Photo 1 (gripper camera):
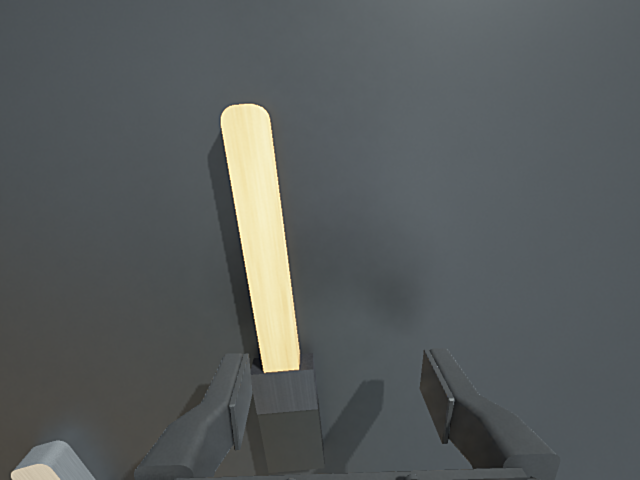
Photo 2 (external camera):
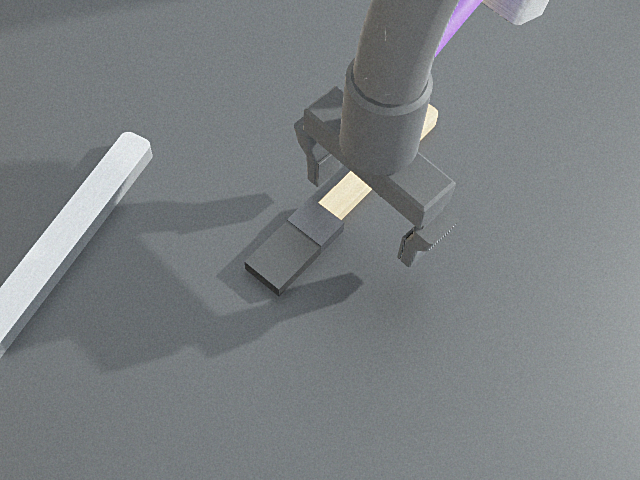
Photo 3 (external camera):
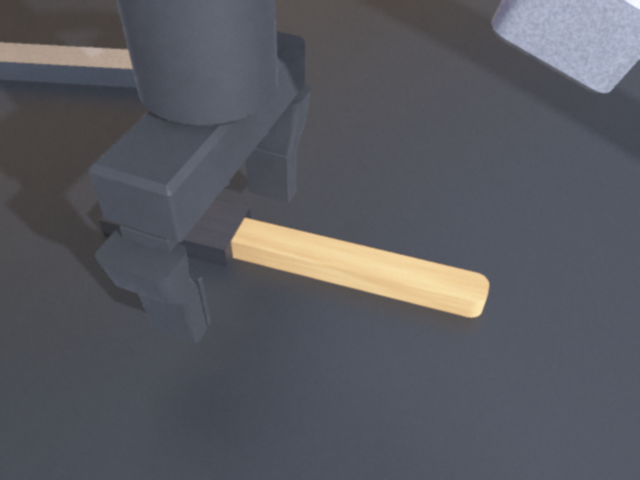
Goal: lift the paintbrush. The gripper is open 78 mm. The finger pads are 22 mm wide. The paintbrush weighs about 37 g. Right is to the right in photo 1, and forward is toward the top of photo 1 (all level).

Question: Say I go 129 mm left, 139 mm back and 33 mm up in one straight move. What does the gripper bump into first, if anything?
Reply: Nothing
